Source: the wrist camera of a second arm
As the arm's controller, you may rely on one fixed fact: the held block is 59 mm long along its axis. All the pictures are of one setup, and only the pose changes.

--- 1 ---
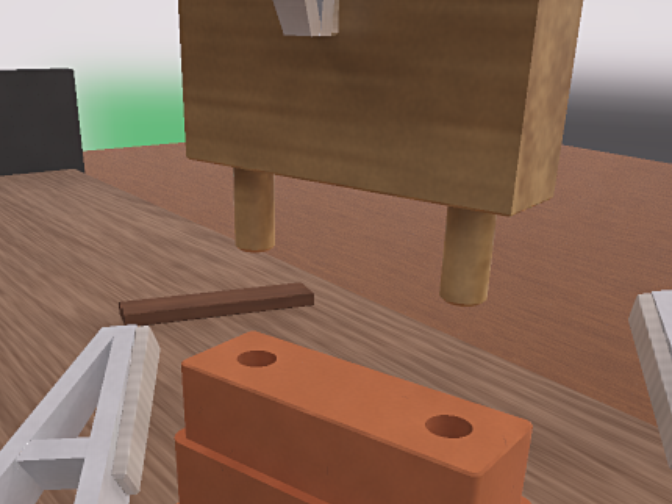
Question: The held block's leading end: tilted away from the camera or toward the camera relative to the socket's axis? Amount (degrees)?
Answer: 0 degrees

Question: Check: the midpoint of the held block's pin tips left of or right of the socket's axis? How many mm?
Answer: 0.0 mm

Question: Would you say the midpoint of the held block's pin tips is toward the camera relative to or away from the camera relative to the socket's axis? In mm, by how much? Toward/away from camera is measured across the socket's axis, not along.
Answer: 0.0 mm
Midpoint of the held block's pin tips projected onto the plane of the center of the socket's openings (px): (345, 389)
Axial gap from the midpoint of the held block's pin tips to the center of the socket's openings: 20.0 mm

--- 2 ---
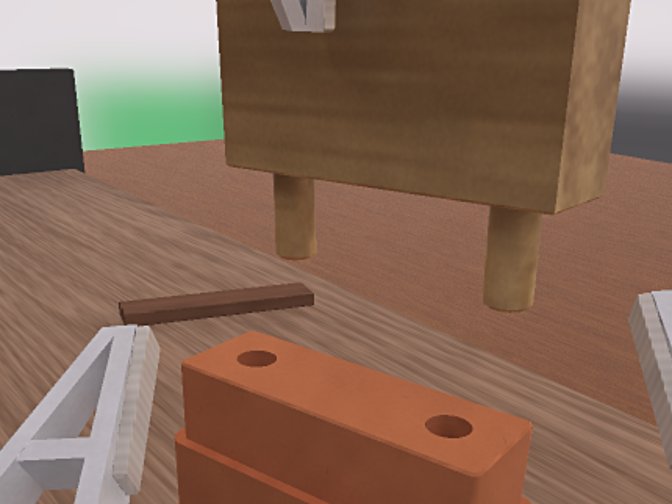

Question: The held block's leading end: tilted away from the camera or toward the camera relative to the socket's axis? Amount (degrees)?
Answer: 1 degree toward

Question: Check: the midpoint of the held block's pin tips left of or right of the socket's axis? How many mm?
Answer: 6.1 mm right

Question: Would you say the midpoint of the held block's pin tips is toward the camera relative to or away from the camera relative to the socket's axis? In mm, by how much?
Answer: 3.9 mm toward
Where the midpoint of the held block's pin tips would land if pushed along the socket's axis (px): (382, 402)
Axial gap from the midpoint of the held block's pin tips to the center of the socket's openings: 20.6 mm

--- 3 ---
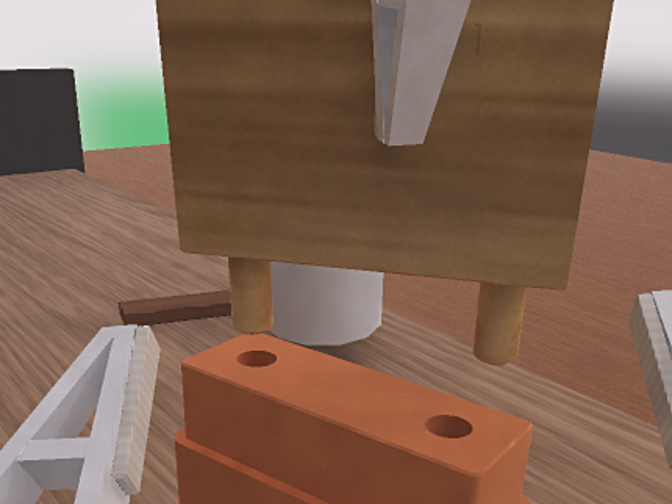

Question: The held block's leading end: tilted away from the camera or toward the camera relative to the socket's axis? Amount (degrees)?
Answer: 4 degrees away

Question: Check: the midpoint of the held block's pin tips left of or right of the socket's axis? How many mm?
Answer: 3.5 mm right

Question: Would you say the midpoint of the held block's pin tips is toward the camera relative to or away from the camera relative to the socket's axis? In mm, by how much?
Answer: 2.3 mm toward
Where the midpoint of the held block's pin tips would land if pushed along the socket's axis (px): (366, 397)
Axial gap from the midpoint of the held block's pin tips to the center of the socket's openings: 9.7 mm

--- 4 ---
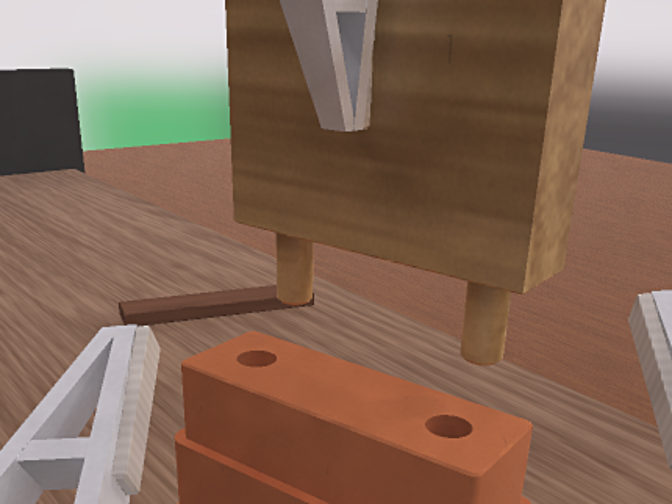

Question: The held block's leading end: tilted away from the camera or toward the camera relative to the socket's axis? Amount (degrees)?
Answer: 1 degree away

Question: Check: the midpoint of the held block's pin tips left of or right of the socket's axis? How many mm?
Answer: 5.3 mm right

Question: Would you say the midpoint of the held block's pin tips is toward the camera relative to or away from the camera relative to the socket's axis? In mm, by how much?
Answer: 8.7 mm away
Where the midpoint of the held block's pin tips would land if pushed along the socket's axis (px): (377, 368)
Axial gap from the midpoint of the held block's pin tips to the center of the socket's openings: 7.9 mm

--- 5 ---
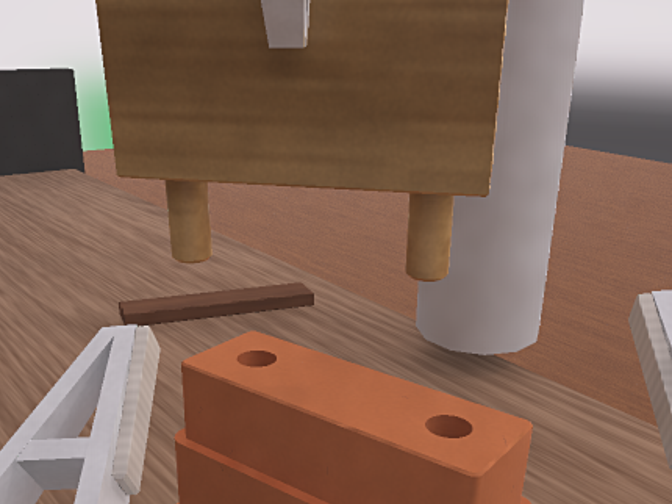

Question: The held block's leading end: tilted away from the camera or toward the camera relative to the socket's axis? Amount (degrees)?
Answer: 1 degree away

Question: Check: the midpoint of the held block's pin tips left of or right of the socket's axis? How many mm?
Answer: 6.8 mm left

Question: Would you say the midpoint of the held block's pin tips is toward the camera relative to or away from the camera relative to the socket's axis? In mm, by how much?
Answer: 5.3 mm away
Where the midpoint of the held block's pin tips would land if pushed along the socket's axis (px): (304, 374)
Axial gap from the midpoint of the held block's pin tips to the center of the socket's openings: 18.9 mm

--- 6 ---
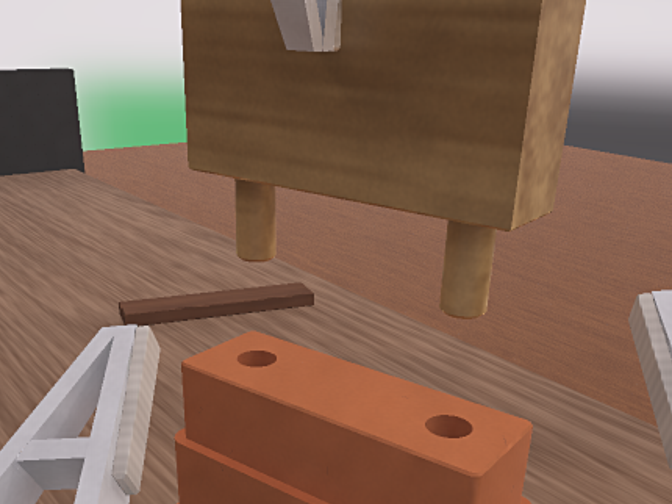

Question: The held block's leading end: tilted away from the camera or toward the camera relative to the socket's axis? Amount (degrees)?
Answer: 0 degrees

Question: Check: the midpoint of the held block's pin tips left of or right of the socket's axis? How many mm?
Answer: 0.2 mm right

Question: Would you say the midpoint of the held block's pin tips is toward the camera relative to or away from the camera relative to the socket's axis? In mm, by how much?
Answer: 0.1 mm away
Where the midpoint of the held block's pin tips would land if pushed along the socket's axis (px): (346, 389)
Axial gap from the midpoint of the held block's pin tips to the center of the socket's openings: 18.3 mm

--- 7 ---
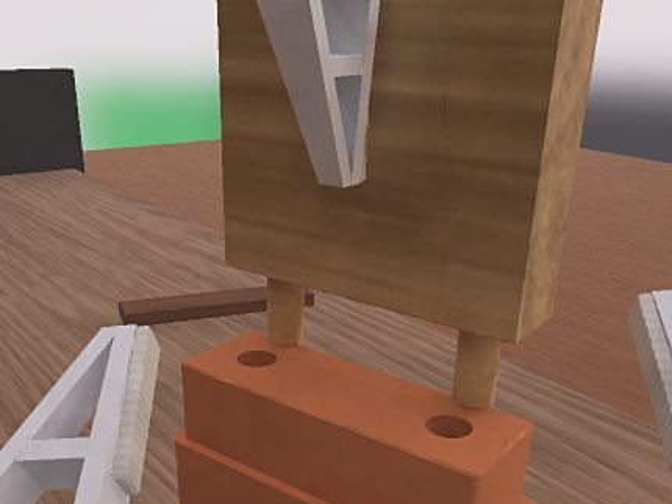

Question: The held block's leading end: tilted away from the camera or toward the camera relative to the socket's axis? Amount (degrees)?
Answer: 0 degrees

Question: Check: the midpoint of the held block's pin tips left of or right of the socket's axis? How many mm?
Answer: 4.2 mm right

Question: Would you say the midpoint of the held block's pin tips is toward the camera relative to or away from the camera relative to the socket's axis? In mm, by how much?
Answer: 7.4 mm away
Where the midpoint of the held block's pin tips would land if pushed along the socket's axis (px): (371, 371)
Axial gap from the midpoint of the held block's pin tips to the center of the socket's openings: 0.5 mm

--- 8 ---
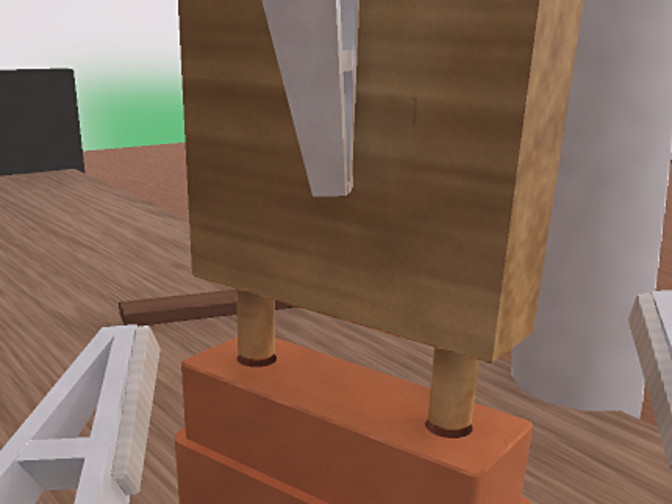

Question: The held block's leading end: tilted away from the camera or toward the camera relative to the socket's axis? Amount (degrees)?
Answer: 0 degrees

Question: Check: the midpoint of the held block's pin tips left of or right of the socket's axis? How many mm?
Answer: 0.0 mm

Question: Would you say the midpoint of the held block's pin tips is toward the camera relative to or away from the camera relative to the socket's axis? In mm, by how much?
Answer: 0.2 mm toward
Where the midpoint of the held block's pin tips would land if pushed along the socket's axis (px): (344, 390)
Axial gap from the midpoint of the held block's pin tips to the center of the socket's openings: 0.9 mm
